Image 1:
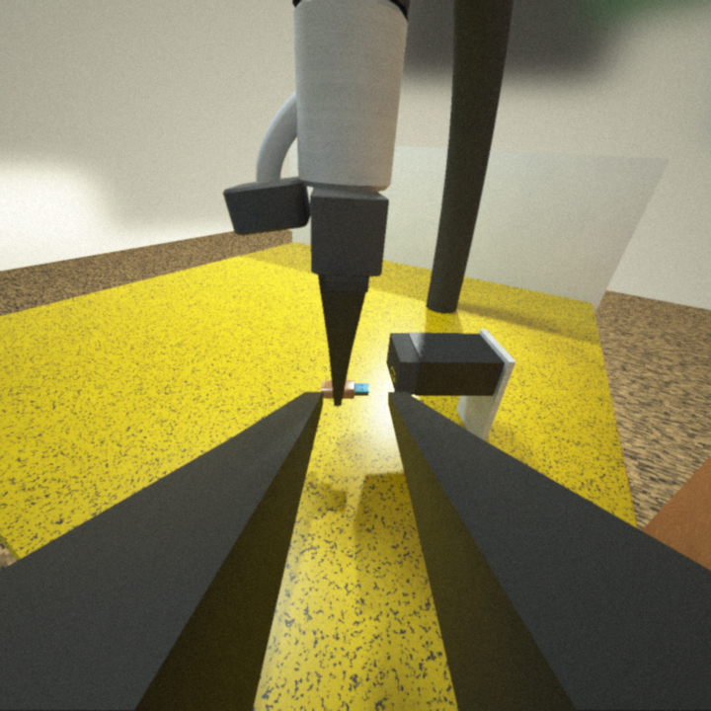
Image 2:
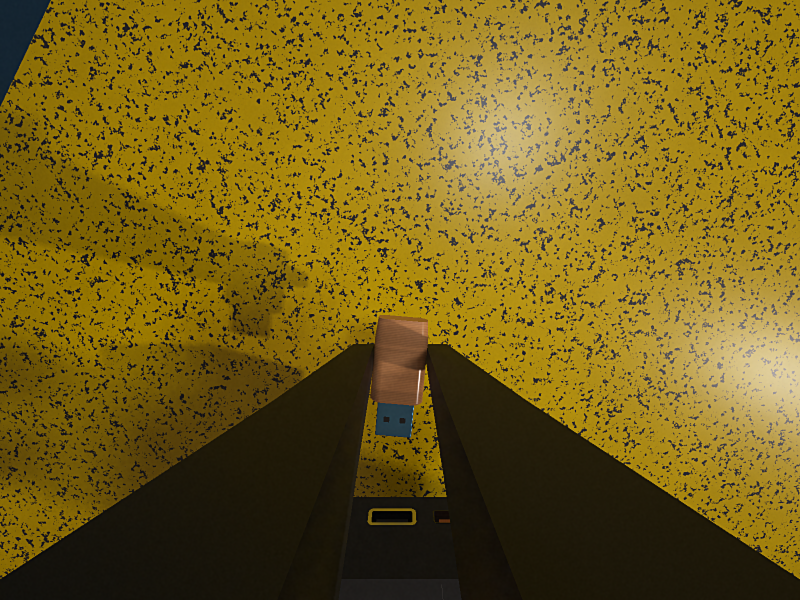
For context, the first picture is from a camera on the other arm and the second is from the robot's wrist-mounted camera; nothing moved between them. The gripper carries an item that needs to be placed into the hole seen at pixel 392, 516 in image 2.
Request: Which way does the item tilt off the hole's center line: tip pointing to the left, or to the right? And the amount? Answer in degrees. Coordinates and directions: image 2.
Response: 5° left

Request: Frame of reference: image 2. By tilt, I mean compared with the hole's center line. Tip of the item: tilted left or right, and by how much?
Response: Left by 5°

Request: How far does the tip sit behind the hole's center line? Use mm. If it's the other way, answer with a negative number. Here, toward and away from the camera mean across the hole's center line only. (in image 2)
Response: 15.8

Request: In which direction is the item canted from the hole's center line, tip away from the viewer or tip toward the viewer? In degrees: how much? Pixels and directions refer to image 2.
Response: 4° toward

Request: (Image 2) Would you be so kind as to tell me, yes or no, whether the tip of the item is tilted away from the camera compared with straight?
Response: No

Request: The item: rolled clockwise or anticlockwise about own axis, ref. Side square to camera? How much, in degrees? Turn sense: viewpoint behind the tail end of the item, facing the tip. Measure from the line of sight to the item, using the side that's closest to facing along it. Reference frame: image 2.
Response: 1° anticlockwise
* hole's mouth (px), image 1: [393, 374]
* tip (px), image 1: [368, 389]
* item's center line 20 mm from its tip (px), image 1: [344, 389]
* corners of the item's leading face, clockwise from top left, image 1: [368, 383], [369, 391], [369, 396], [368, 387]
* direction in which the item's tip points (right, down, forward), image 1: [1.00, 0.00, -0.02]
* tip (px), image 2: [393, 433]
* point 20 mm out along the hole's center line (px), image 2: [391, 456]
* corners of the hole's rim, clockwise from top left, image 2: [372, 511], [412, 511], [412, 522], [371, 522]
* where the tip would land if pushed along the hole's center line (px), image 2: [393, 484]
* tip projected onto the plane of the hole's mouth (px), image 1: [390, 389]

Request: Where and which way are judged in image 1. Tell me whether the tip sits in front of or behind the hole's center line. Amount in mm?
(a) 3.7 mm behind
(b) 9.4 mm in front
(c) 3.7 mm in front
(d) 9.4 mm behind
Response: d
